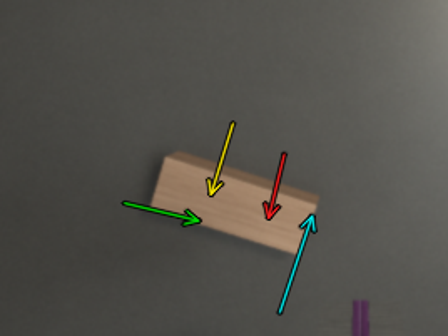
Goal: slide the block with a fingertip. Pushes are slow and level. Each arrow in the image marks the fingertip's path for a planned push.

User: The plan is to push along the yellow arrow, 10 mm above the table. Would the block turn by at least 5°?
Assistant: Yes.
